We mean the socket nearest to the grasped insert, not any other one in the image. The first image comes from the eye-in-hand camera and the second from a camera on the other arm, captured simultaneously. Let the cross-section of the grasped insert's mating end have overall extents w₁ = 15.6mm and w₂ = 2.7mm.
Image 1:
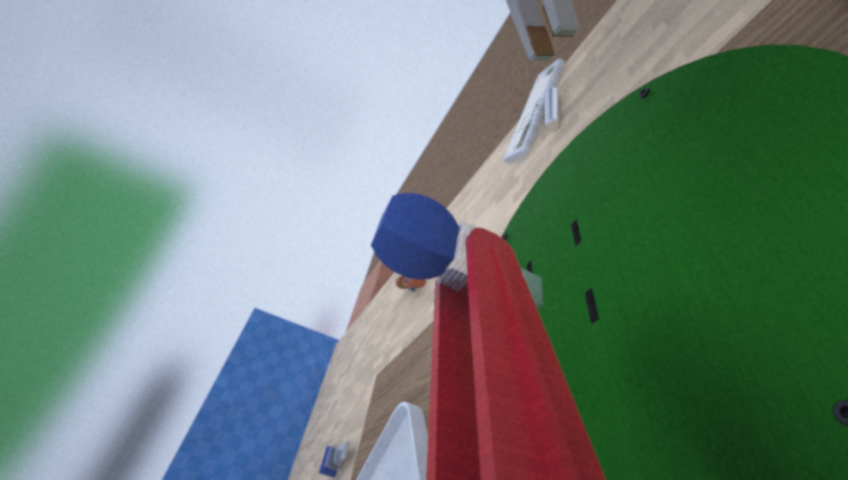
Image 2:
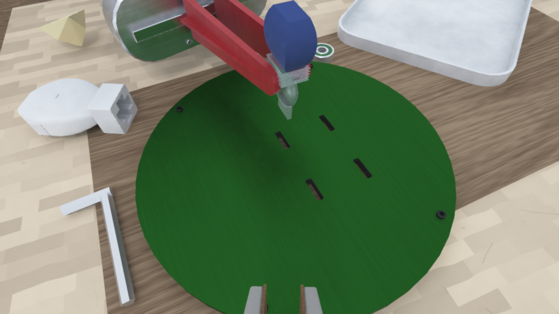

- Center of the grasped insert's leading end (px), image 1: (540, 292)
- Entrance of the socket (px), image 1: (591, 305)
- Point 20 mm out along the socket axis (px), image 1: (554, 287)
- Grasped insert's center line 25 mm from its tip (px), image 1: (488, 269)
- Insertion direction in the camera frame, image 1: [0.88, 0.41, 0.23]
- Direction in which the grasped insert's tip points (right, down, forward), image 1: [0.89, 0.41, 0.18]
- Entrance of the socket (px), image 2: (282, 140)
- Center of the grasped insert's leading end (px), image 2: (284, 111)
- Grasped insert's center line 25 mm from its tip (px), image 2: (286, 84)
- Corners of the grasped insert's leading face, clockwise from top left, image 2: (278, 105), (281, 104), (291, 118), (287, 119)
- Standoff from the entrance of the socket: 25.0 mm
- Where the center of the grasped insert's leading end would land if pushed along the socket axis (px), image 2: (284, 135)
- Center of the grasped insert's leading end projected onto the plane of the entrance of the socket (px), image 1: (586, 315)
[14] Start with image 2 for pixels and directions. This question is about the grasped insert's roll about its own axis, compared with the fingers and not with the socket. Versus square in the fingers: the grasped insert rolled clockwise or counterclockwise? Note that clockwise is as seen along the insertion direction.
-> Clockwise
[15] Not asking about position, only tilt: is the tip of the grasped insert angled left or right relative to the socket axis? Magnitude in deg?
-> 3.0° left
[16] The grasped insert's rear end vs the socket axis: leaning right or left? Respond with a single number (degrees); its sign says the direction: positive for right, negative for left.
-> 3.0
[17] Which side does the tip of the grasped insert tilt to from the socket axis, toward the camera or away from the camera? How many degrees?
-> 0.6° away
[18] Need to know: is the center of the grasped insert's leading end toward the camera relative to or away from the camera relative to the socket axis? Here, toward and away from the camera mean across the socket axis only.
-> Away
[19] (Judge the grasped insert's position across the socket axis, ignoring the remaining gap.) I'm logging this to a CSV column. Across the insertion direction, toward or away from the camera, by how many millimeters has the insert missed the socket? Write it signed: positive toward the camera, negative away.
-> -4.3
